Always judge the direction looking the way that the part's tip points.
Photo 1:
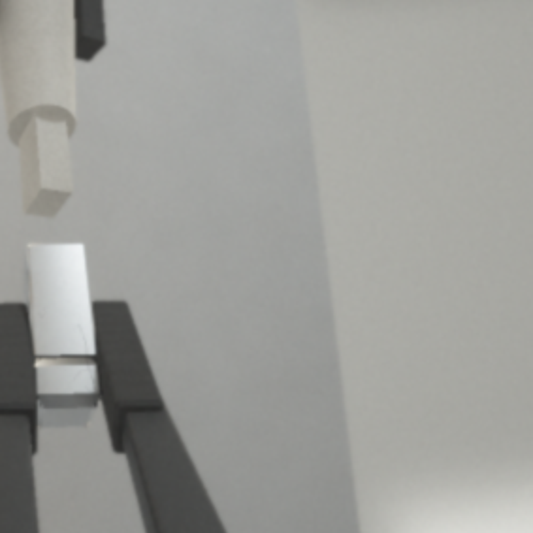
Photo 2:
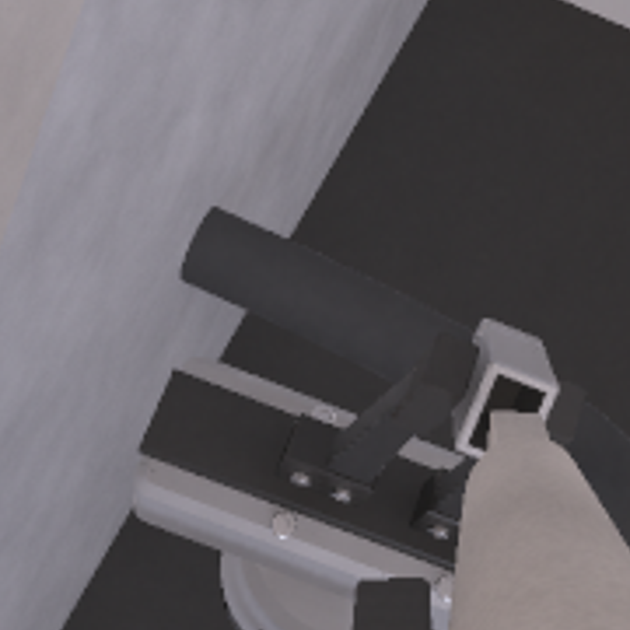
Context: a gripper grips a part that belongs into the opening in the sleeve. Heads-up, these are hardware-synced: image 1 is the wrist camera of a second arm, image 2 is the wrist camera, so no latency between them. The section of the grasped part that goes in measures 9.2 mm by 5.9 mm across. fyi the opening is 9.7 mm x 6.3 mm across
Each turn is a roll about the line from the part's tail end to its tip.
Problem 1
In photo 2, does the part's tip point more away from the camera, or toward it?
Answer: away
